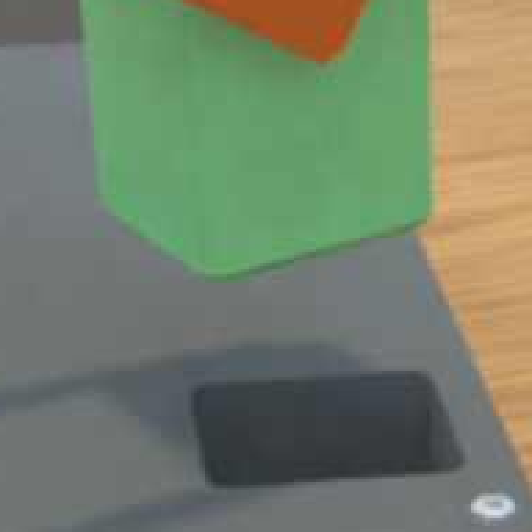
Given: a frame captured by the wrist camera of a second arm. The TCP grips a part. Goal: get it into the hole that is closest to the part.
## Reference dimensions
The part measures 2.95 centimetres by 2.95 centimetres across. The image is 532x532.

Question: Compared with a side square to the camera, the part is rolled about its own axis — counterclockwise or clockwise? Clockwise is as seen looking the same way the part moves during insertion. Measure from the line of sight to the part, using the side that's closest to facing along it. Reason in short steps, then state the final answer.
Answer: Across its tip, its midline runs from x=159, y=246 to x=366, y=190
Square to the camera, that would run from x=147, y=227 to x=382, y=208
So it's rolled about 27° counterclockwise
So: counterclockwise
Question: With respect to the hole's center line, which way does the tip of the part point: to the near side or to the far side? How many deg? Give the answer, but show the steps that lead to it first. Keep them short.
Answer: If it were straight, the part would be seen about 71° from end-on
It's seen about 69° from end-on
Its top leans 71 - 69 = 2° to the near side, so its tip points to the far side
So: 2° to the far side
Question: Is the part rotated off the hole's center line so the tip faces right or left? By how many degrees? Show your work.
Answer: Tip at x=264, y=217
10 mm back along its center line: x=259, y=131
If it were straight, that would be at x=263, y=129
The difference has a component of 3.5 px left
At about 8.9 px/mm, that's 3.5 / 8.9 = 0.4 mm
Its top leans asin(0.4 / 10) = 2° that way, so its tip points right
So: 2° right
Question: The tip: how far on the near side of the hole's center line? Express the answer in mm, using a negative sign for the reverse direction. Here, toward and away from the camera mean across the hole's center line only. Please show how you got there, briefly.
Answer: Tip at x=264, y=217, hole at x=323, y=426
Gap along the axis ≈ 23.2 mm
Pushed straight in, it lands at x=268, y=408
Its miss has a component of 19.7 px to the far side
Scale that way ≈ 3.41 px/mm
Offset = 19.7 / 3.41 = 5.8 mm
So: -5.8
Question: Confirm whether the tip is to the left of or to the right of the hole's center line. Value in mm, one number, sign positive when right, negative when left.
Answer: -6.5
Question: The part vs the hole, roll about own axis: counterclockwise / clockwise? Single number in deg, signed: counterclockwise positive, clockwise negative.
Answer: +23
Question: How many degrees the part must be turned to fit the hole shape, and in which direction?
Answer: 23° clockwise
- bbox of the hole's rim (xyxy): [187, 369, 470, 489]
